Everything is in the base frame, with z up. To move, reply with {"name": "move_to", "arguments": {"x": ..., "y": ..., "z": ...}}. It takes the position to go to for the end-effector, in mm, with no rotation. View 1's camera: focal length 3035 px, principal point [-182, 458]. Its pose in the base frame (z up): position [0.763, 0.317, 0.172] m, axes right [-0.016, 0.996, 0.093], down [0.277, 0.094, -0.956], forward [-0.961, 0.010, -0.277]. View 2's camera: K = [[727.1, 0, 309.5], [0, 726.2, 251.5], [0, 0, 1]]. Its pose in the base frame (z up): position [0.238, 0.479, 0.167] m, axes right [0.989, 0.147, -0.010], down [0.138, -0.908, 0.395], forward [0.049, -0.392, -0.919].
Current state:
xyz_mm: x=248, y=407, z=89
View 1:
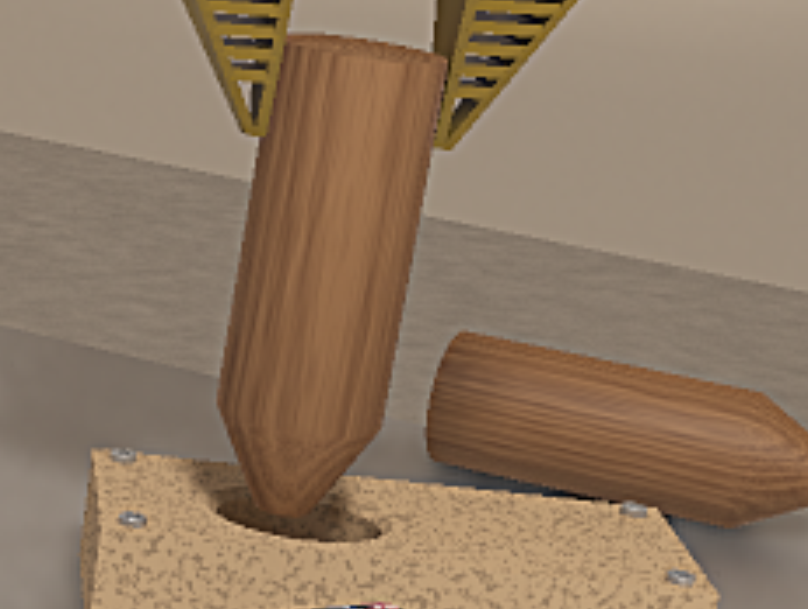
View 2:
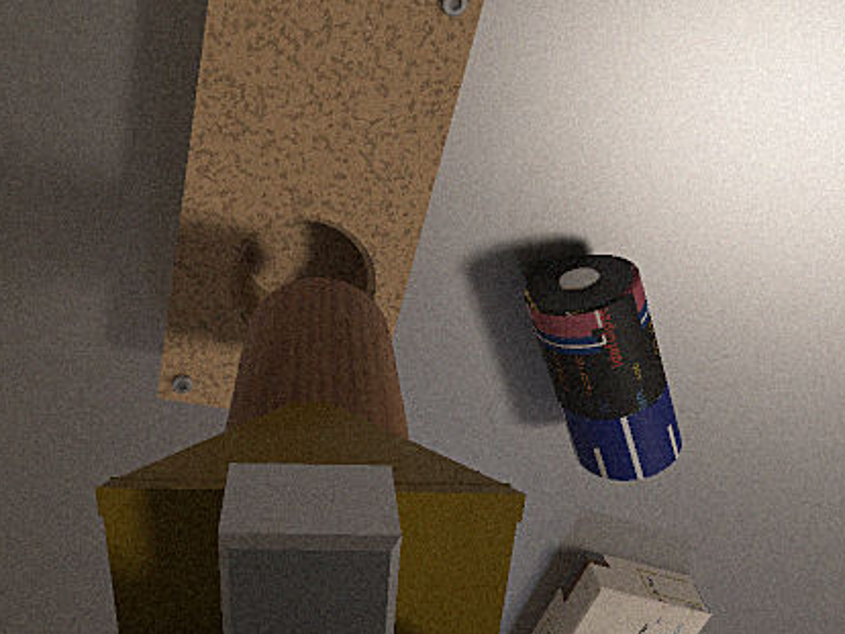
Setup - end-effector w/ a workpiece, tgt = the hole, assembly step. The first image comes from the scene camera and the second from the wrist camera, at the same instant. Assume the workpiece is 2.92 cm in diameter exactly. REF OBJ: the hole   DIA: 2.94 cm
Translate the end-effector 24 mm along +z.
{"name": "move_to", "arguments": {"x": 248, "y": 407, "z": 113}}

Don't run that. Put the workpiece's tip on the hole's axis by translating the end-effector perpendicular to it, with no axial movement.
{"name": "move_to", "arguments": {"x": 244, "y": 411, "z": 89}}
